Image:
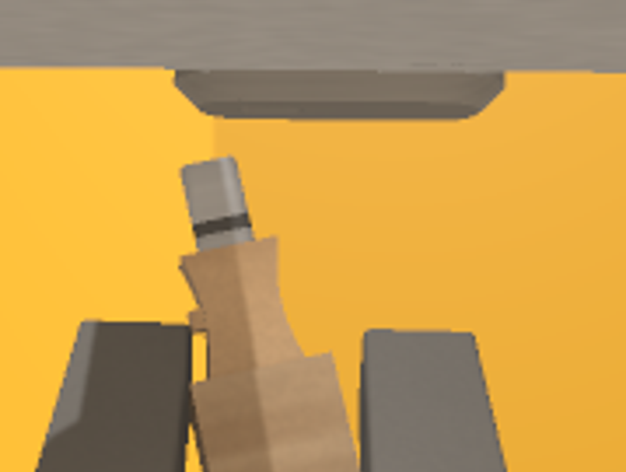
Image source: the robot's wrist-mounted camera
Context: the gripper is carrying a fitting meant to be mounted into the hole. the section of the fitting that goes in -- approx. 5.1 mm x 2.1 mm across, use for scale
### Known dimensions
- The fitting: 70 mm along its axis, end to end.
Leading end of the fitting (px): [207, 163]
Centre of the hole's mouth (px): [270, 110]
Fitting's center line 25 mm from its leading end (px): [271, 445]
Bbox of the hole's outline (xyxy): [237, 106, 302, 113]
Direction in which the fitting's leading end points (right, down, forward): [-0.23, -0.95, 0.20]
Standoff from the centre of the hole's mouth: 5 mm
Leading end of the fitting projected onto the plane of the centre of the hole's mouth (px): [209, 107]
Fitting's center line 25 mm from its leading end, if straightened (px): [198, 453]

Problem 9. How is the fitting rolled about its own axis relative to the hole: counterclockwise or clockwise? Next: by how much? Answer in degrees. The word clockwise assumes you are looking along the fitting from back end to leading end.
Can't tell exactly from this view: probably between 34° clockwise and 5° clockwise. I'd look again from closer, or from another side.

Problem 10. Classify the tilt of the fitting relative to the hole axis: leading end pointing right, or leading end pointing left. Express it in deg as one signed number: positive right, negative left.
-14

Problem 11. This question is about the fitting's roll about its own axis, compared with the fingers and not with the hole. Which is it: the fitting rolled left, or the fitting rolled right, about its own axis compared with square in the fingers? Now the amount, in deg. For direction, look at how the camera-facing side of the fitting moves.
Can't tell exactly from this view: somewhere between 5° left and 24° right. A closer look or another angle would help.

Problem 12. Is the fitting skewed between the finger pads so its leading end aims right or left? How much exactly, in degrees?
Left, 15°
